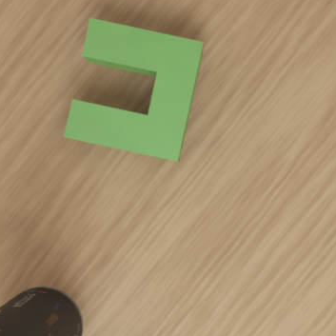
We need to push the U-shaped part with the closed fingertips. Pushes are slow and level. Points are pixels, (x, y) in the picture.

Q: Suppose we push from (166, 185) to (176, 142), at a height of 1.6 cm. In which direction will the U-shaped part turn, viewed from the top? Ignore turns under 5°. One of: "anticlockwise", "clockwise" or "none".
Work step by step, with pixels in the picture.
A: In the picture, it goes mostly up.
The center of mass is at (141, 93).
The push's line passes right of the center of mass.
Pushing up, right of the center of mass, turns it counterclockwise.
Answer: anticlockwise
